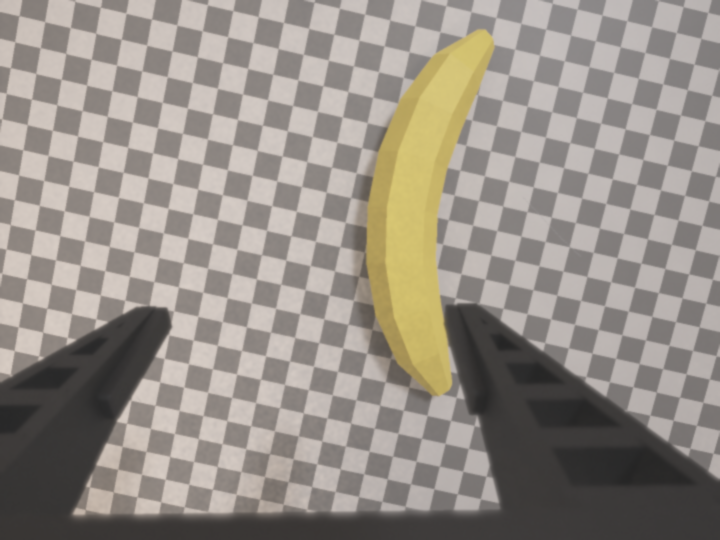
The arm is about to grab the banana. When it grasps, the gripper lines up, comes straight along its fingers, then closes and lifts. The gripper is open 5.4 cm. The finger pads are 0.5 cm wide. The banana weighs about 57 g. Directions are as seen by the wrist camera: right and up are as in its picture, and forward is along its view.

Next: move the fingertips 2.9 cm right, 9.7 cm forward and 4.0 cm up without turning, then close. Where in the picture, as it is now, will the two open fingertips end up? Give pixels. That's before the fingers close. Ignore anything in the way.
[340, 192] and [473, 191]

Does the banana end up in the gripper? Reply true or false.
true
